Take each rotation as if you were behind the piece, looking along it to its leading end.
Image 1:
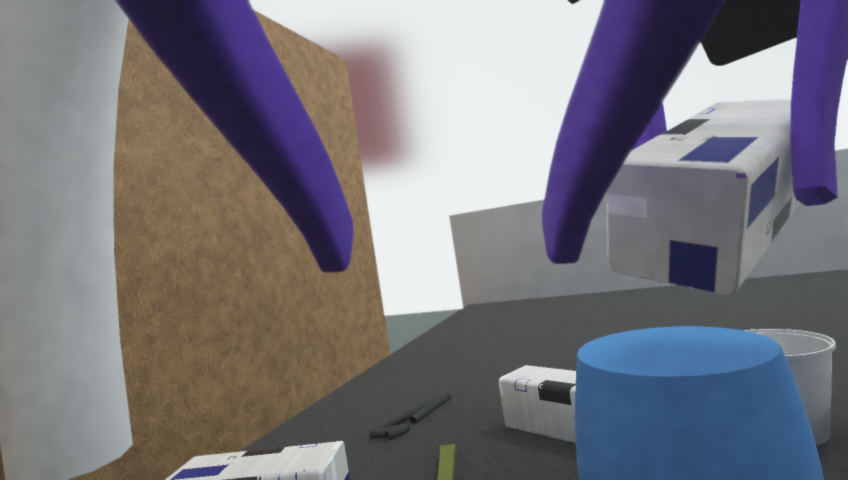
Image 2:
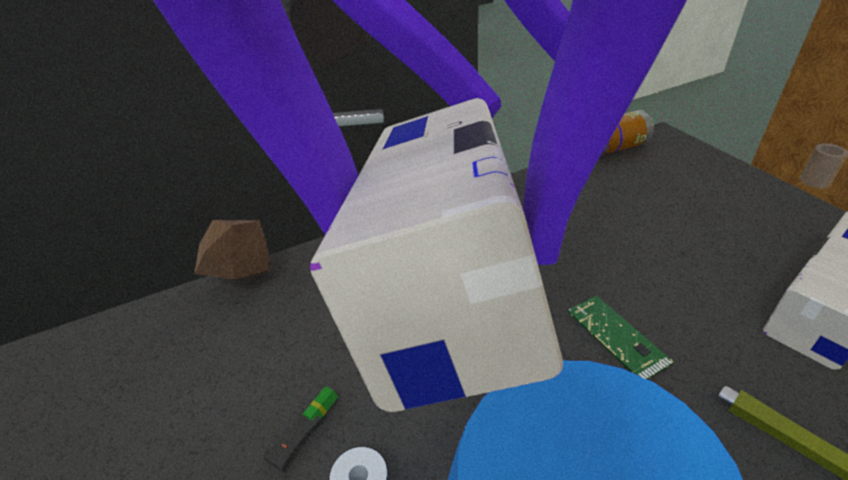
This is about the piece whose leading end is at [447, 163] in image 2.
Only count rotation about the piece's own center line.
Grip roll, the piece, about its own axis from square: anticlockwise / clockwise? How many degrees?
14° anticlockwise
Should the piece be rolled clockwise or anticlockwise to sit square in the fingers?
clockwise
